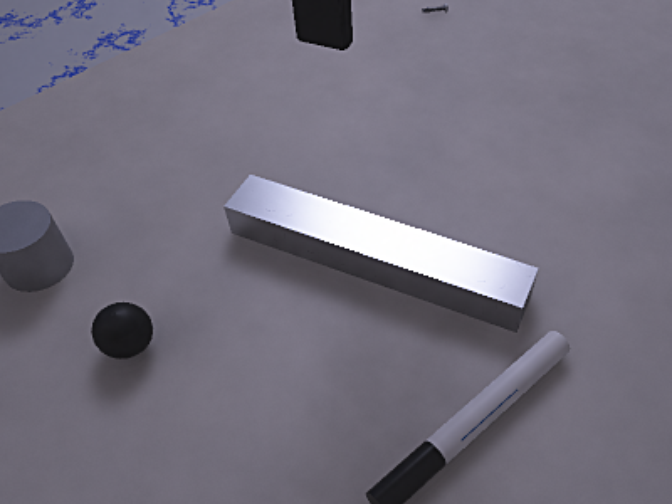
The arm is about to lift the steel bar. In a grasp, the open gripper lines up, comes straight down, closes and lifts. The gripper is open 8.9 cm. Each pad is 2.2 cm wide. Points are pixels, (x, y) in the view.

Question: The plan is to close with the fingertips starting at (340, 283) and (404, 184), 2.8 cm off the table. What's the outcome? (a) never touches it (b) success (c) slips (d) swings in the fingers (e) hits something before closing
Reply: a
